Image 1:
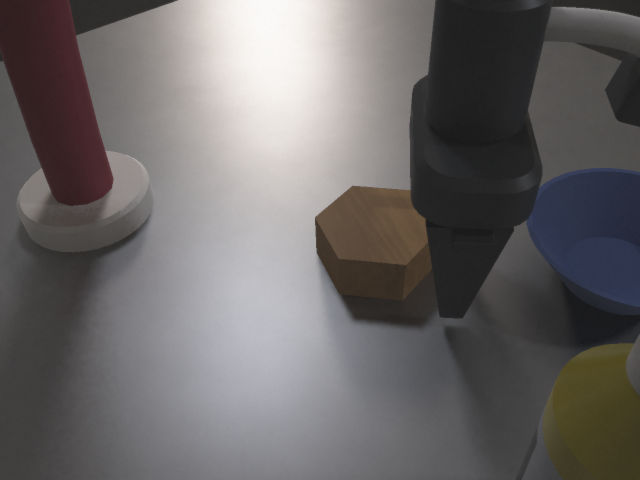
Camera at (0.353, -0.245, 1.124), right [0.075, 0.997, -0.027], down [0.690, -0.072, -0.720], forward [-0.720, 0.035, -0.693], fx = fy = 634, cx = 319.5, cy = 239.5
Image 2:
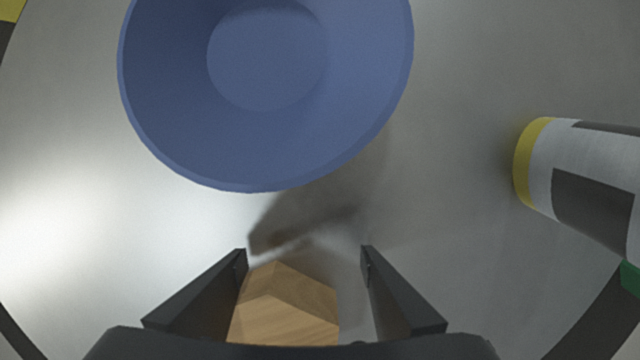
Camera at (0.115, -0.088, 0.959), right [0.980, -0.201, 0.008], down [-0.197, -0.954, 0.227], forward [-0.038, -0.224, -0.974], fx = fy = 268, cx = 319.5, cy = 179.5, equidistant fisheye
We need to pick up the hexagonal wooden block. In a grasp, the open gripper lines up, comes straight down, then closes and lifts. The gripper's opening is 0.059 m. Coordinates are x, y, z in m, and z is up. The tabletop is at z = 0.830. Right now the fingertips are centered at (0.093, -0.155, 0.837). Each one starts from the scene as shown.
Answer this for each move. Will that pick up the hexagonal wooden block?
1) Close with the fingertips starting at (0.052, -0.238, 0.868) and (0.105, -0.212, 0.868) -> No
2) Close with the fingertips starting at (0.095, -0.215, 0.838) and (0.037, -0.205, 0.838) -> No
